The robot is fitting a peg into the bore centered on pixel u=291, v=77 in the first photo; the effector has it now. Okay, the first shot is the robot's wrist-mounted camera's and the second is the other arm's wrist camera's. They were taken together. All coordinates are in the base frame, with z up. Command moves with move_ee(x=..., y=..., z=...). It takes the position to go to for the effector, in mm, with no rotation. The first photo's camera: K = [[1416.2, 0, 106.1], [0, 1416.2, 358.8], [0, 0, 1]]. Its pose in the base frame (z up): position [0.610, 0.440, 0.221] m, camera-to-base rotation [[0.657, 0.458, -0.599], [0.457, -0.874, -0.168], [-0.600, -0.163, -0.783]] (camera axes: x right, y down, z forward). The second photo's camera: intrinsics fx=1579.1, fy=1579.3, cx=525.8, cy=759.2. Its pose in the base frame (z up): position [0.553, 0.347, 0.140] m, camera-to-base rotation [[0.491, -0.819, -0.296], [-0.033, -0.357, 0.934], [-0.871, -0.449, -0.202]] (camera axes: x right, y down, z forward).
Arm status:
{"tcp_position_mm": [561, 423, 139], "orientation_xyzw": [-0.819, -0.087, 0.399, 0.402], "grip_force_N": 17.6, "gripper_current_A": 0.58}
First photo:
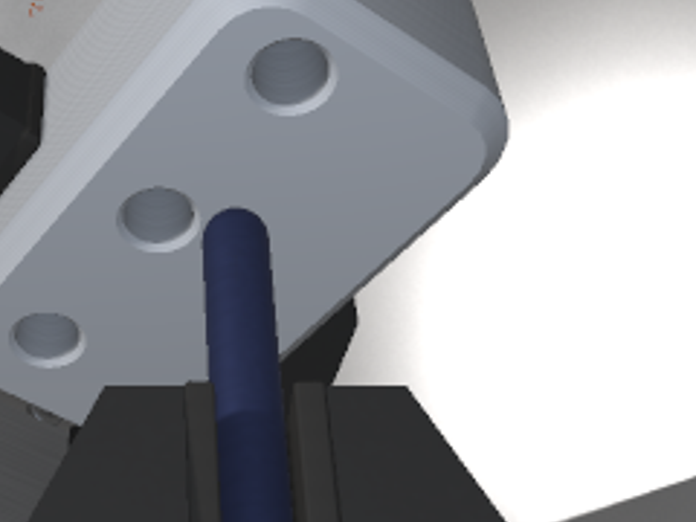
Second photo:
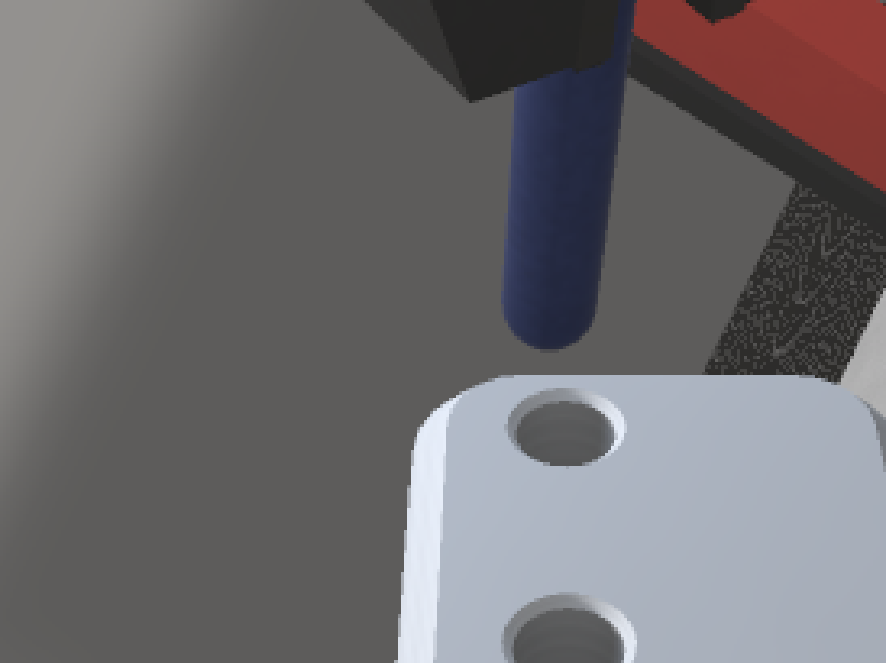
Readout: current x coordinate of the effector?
561 mm
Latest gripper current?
0.58 A
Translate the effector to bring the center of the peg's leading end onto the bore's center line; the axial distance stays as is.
move_ee(x=565, y=429, z=139)
